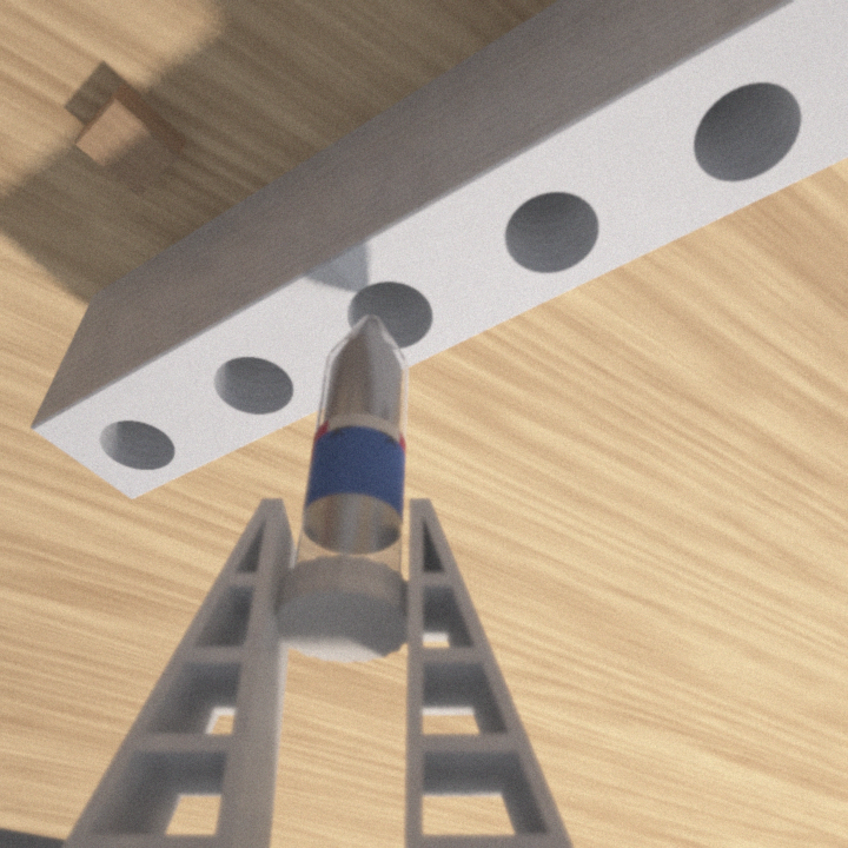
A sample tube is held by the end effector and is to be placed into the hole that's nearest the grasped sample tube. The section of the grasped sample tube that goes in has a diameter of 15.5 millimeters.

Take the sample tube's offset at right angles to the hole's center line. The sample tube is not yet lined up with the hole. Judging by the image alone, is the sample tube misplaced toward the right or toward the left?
Toward the left
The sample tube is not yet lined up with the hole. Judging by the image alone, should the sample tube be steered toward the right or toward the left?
Toward the right
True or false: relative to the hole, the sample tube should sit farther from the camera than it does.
True
